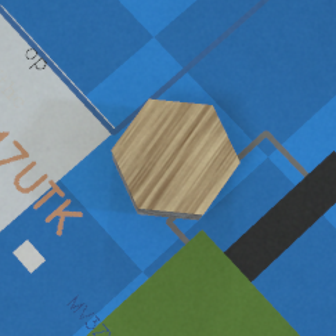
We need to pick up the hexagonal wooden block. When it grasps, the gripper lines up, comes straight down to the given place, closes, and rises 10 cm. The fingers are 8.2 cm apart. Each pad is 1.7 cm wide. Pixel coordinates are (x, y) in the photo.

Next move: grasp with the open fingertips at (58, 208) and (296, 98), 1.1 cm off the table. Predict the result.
It's held firmly, and lifts cleanly.
